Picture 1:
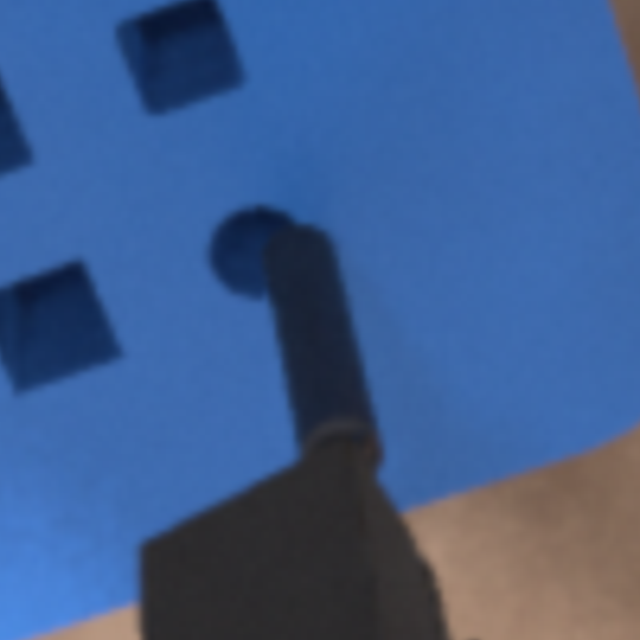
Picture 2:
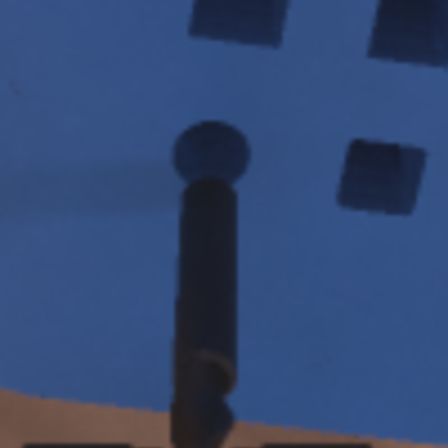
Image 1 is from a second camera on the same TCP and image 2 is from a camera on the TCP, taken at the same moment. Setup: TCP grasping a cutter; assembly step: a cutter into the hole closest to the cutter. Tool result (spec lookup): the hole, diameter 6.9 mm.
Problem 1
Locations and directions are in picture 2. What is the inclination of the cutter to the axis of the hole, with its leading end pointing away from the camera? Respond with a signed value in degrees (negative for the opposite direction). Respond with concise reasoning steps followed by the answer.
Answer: If it were straight, the cutter would be seen about 31° from end-on
It's seen about 31° from end-on
Its rear end leans 31 - 31 = 0°
So: 0
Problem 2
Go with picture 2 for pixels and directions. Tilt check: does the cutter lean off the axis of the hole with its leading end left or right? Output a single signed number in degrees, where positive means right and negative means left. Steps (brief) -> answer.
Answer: Leading end at x=209, y=198
30 mm back along its center line: x=203, y=405
If it were straight, that would be at x=224, y=405
The difference has a component of 21.0 px left
At about 13.37 px/mm, that's 21.0 / 13.37 = 1.6 mm
Its rear end leans asin(1.6 / 30) = 3° that way, so its leading end points right
So: 3
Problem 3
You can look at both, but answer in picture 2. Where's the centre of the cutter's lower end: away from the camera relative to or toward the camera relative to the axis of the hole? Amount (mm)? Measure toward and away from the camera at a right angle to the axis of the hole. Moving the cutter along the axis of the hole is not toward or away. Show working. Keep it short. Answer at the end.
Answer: Picture 2: leading end at x=209, y=198, hole at x=211, y=155
Picture 1: leading end at x=298, y=254, hole at x=259, y=253
Let g be the gap along the axis, d the offset away from picture 2's camera, and s the offset to the right in picture 2
s ≈ -0.4 mm
In picture 2 it looks 3.7 mm out along the axis: 0.5 g + 0.87 d = 3.7
In picture 1 it looks 0.5 mm out along the axis: 0.4 g - 0.39 d - 0.83 s = 0.5
Solving: g = 2.9 mm, d = 2.6 mm
So: Away, 2.6 mm
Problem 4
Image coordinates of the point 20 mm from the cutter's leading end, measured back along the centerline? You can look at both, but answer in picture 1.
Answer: x=330, y=401
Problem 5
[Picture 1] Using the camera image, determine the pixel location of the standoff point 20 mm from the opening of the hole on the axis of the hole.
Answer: x=278, y=384
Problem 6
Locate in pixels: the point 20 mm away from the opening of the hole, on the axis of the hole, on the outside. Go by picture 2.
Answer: x=220, y=280
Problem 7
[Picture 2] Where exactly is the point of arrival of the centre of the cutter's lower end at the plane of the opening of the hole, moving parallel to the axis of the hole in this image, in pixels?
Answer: x=208, y=182
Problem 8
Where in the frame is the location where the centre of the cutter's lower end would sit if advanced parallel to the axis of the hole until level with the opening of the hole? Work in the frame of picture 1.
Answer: x=295, y=237
